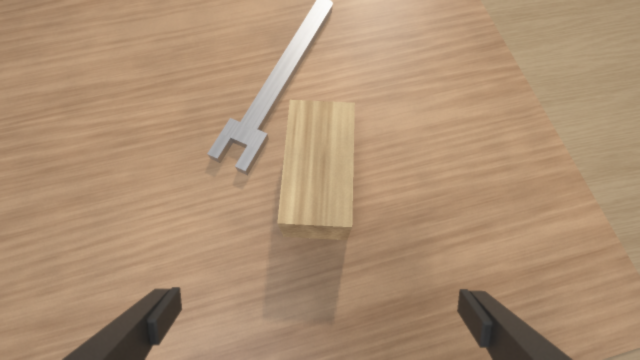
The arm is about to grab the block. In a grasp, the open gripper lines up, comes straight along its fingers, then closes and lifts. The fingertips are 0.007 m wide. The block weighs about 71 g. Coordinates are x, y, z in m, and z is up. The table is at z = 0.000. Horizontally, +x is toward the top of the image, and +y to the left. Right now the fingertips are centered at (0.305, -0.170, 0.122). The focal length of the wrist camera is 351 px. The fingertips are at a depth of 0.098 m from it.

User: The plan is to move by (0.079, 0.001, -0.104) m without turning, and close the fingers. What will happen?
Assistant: It's held firmly, and lifts cleanly.

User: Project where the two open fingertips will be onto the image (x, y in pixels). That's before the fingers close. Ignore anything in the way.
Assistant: (257, 174) and (377, 175)
